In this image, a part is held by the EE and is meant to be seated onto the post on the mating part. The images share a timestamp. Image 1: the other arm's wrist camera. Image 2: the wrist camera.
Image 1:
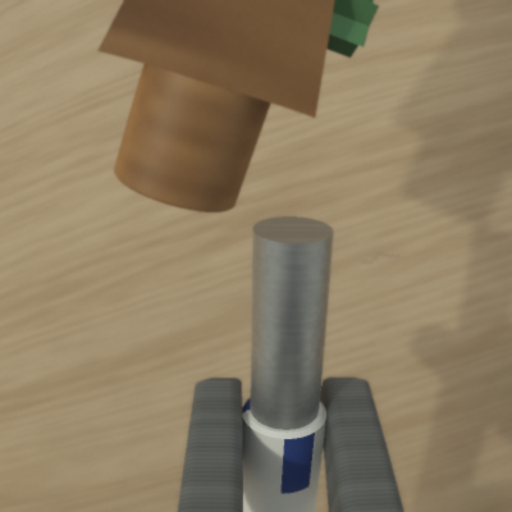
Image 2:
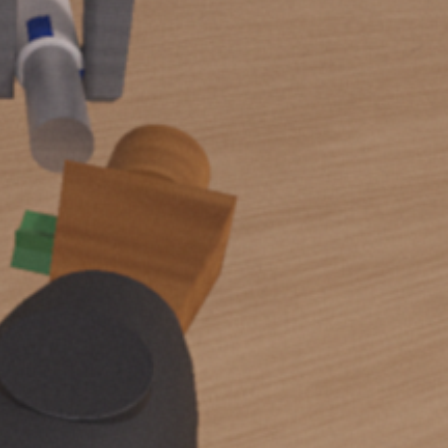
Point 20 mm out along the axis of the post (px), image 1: (298, 50)
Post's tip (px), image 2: (62, 145)
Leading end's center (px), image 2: (160, 168)
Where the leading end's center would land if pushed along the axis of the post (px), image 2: (155, 150)
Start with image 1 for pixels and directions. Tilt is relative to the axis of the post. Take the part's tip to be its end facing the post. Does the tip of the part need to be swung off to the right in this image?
Yes.
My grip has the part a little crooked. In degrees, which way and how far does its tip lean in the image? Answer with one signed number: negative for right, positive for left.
18°
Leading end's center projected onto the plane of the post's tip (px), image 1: (176, 228)
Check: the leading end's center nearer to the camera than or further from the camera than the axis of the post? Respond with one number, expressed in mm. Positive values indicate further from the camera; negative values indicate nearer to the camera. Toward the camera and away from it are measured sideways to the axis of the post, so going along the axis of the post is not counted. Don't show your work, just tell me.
0
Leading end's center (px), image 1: (174, 187)
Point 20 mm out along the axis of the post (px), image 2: (75, 225)
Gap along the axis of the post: 5 mm
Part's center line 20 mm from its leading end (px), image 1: (230, 13)
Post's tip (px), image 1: (293, 229)
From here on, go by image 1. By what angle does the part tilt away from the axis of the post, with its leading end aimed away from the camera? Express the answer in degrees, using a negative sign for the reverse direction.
-1
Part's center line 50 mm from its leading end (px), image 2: (76, 419)
